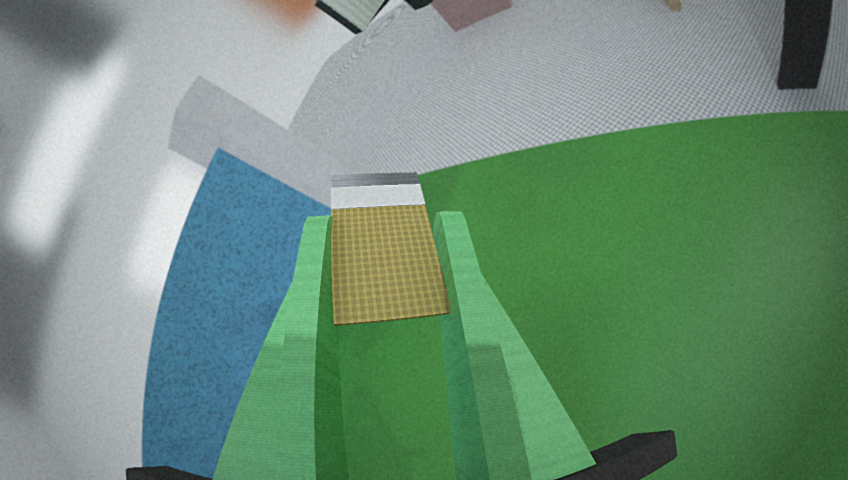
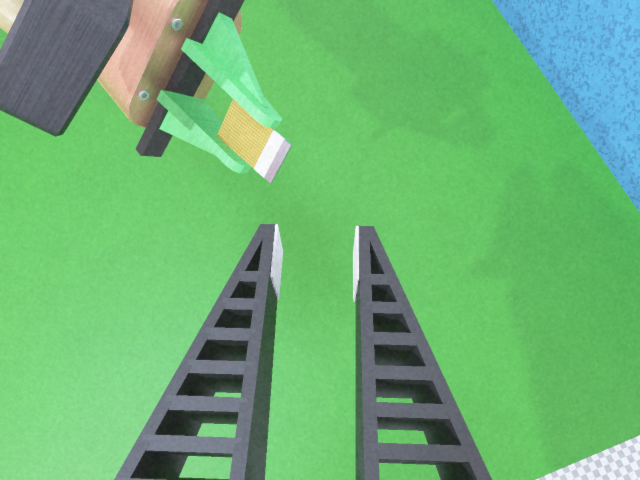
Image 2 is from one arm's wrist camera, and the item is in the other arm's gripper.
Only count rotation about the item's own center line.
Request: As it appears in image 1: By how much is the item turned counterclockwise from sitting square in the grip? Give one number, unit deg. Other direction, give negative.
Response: -4
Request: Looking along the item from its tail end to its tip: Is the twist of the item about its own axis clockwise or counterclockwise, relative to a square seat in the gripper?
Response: Clockwise
